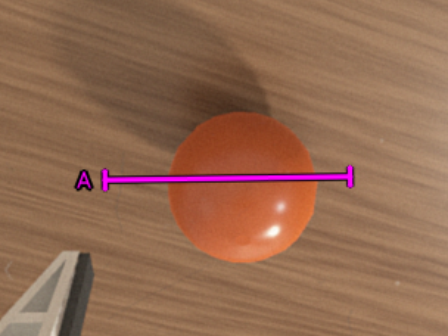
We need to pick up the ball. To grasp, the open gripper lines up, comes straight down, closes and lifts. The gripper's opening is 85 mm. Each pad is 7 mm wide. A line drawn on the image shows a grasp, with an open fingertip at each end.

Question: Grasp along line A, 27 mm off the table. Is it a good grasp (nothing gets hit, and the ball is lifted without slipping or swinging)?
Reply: Yes.
